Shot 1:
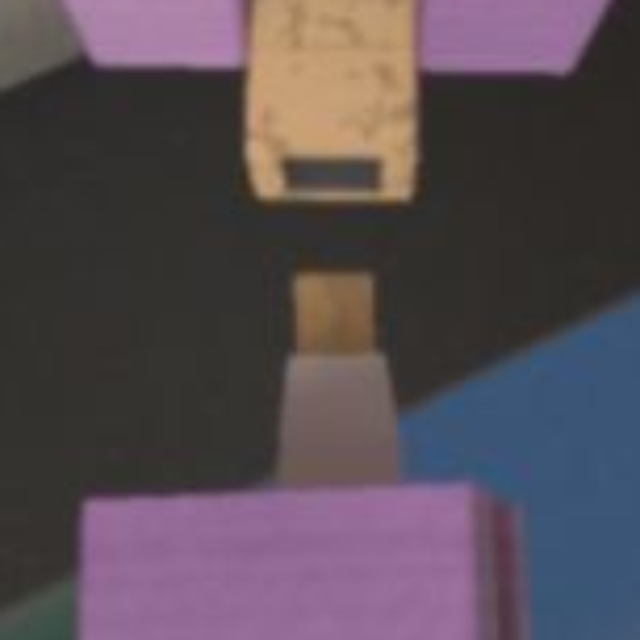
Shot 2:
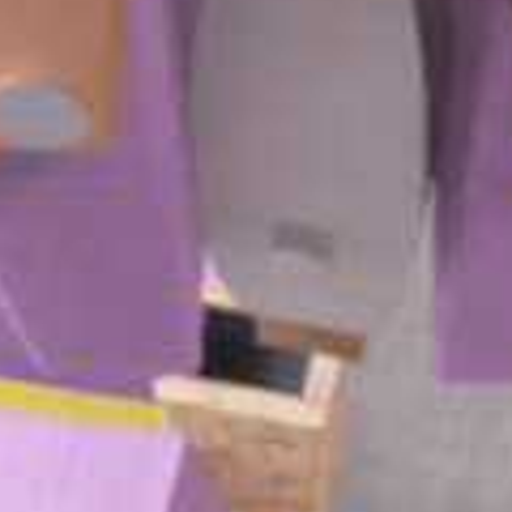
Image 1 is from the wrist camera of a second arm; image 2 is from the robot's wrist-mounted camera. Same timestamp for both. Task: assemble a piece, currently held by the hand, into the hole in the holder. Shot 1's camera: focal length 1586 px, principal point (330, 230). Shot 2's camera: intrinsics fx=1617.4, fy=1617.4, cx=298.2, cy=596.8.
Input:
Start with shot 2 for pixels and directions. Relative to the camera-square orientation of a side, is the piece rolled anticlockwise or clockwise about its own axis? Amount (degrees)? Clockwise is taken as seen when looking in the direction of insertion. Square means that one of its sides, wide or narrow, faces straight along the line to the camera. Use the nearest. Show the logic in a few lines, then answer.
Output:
Across its leading end, its midline runs from (264, 314) to (368, 335)
Square to the camera, that would run from (263, 323) to (369, 326)
So it's rolled about 11° clockwise
=> clockwise, 11°

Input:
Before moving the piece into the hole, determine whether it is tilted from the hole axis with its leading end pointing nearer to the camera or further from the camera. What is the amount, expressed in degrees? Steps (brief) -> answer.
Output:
Leading end at (316, 325)
30 mm back along its center line: (322, 59)
If it were straight, that would be at (323, 82)
The difference has a component of 23.3 px further from the camera
At about 16.03 px/mm, that's 23.3 / 16.03 = 1.5 mm
Its back end leans asin(1.5 / 30) = 3° that way, so its leading end points nearer to the camera
=> nearer, 3°

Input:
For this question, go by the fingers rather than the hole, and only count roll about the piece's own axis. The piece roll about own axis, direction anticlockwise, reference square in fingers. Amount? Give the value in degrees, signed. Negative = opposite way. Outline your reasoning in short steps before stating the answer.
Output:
Across its leading end, its midline runs from (264, 314) to (368, 335)
Square in the fingers, that would run from (263, 323) to (369, 326)
So it's rolled about 11° clockwise
=> -11

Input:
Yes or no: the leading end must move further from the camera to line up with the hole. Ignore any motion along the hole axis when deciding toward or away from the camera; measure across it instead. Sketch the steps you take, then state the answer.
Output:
Shot 2: leading end at (316, 325), hole at (252, 349)
Shot 1: leading end at (332, 284), hole at (332, 175)
Let g be the gap along the axis, d the offset away from shot 2's camera, and s the offset to the right in shot 2
s ≈ 4.8 mm
In shot 2 it looks 1.5 mm out along the axis: 0.42 g + 0.91 d - 0.04 s = 1.5
In shot 1 it looks 7.3 mm out along the axis: 0.97 g - 0.06 d + 0.23 s = 7.3
Solving: g = 6.3 mm, d = -1.1 mm
=> yes
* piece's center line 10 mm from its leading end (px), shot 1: (338, 434)
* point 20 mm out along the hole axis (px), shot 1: (328, 489)
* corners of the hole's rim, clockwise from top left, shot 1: (283, 158), (379, 159), (378, 191), (289, 190)
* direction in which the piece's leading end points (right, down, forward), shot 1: [-0.03, -0.98, 0.22]
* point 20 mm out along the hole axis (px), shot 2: (244, 217)
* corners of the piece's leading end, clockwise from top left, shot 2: (272, 285), (375, 306), (361, 365), (256, 344)
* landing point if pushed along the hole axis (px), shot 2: (315, 361)
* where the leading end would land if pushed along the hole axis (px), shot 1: (334, 192)
